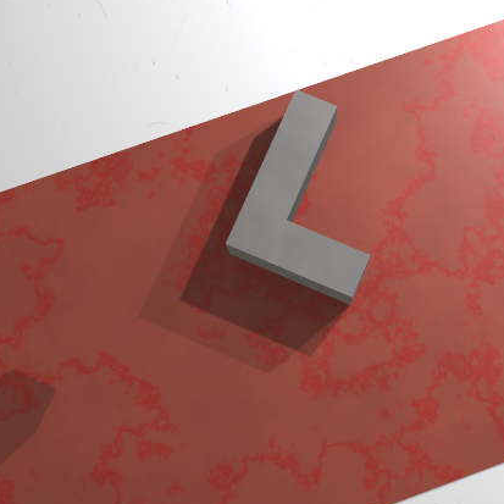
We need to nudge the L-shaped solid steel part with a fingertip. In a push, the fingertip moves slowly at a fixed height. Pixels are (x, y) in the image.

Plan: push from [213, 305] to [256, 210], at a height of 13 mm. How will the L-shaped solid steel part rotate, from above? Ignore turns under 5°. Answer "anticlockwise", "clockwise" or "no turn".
clockwise
